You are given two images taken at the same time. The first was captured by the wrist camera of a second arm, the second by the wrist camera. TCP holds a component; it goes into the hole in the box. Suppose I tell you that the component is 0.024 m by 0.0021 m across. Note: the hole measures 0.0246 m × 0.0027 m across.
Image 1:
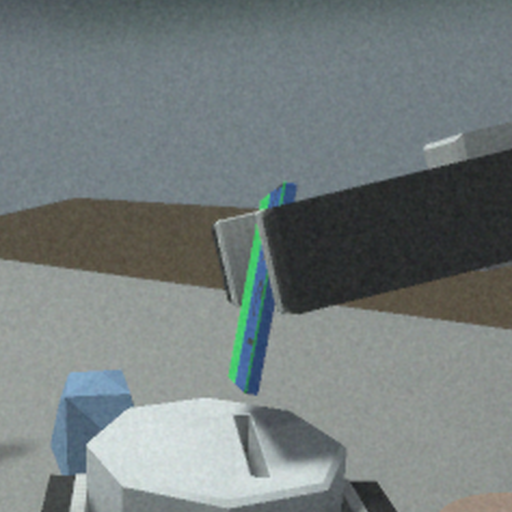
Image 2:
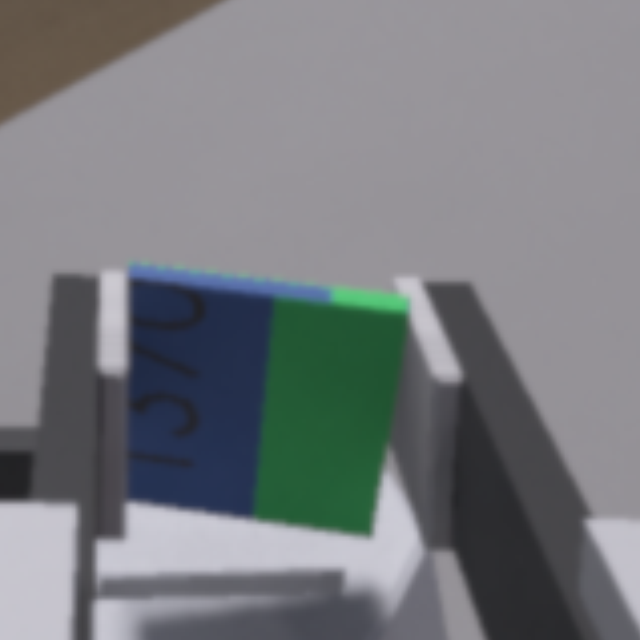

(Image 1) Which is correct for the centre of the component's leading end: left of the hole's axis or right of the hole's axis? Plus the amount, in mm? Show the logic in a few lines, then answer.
Leading end at (241, 386), hole at (250, 442)
Gap along the axis ≈ 7.9 mm
Pushed straight in, it lands at (239, 431)
Its miss has a component of 11.7 px left
Scale that way ≈ 6.27 px/mm
Offset = 11.7 / 6.27 = 1.9 mm
=> Left, 1.9 mm

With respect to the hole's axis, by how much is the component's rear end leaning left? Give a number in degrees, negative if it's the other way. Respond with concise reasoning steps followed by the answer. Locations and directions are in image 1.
Leading end at (241, 386)
30 mm back along its center line: (275, 204)
If it were straight, that would be at (249, 202)
The difference has a component of 26.5 px right
At about 6.5 px/mm, that's 26.5 / 6.5 = 4.1 mm
Its rear end leans asin(4.1 / 30) = 8° that way, so its leading end points left
=> -8

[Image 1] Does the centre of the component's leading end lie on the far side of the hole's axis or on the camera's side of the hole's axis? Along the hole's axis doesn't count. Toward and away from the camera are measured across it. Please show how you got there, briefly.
Image 1: leading end at (241, 386), hole at (250, 442)
Image 2: leading end at (247, 512), hole at (217, 583)
Let g be the gap along the axis, d the offset away from image 1's camera, and s the offset to the right in image 1
s ≈ -1.9 mm
In image 1 it looks 8.9 mm out along the axis: 0.92 g + 0.4 d = 8.9
In image 2 it looks 4.5 mm across the axis (right is positive): 0.92 d - 0.4 s = 4.5
Solving: g = 7.9 mm, d = 4.1 mm
=> Far side

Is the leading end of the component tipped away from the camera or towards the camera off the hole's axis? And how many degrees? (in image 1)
Towards, 15°

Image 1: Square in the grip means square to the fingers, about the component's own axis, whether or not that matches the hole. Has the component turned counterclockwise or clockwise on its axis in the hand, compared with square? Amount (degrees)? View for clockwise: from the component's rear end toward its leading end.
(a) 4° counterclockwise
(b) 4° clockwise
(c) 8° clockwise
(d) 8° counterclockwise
c
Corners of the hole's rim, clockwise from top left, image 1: (233, 413), (249, 413), (270, 476), (252, 475)
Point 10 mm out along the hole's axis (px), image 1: (253, 383)
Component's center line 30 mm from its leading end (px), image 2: (266, 302)
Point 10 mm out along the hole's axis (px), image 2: (198, 507)
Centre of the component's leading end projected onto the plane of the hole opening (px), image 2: (261, 572)
